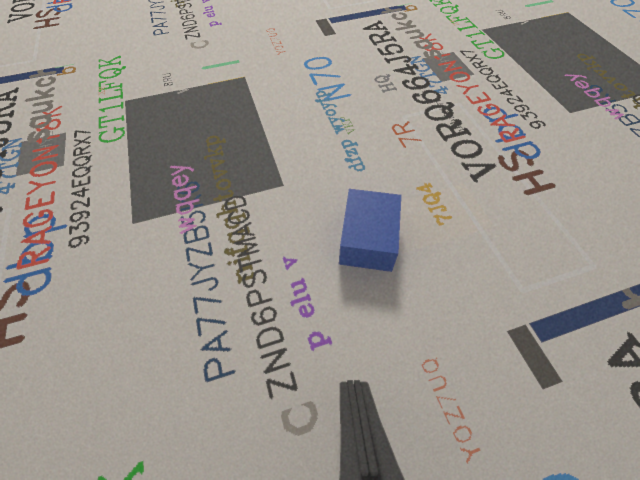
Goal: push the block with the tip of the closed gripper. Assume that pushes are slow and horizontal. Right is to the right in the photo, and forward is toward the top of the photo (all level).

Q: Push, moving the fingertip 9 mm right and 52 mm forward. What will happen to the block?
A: It slides along with almost no turn.

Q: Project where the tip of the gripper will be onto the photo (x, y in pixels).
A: (368, 249)

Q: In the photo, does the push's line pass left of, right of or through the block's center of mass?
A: Through it
